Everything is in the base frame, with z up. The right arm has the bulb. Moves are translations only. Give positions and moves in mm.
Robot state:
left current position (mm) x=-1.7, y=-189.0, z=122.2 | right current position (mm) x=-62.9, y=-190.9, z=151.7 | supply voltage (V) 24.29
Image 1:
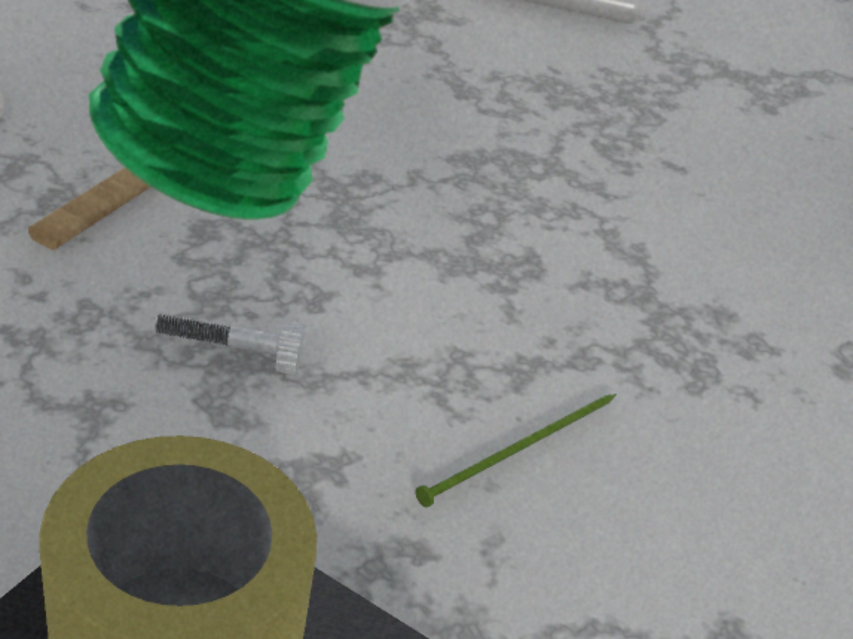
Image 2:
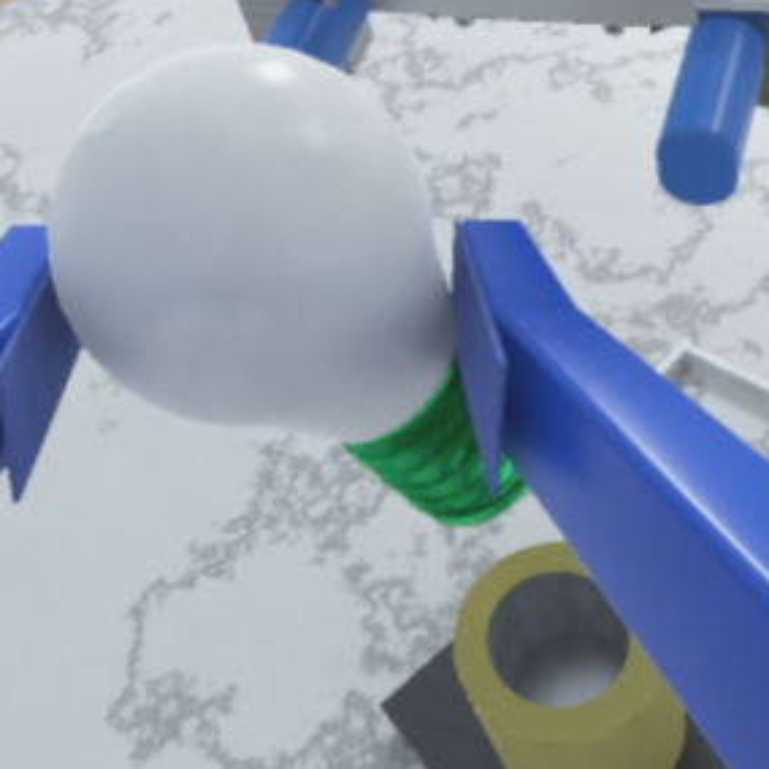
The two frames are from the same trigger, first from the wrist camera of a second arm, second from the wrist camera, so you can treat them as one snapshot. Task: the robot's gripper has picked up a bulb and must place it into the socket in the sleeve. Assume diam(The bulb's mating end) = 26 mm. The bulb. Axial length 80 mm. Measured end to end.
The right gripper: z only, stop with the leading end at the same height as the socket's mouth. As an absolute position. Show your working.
Now at x=-62.9, y=-190.9, z=151.7
Move by x=0.0, y=0.0, z=-63.1
x: -62.9 + 0.0 = -62.9
y: -190.9 + 0.0 = -190.9
z: 151.7 - 63.1 = 88.6
So: x=-62.9, y=-190.9, z=88.6
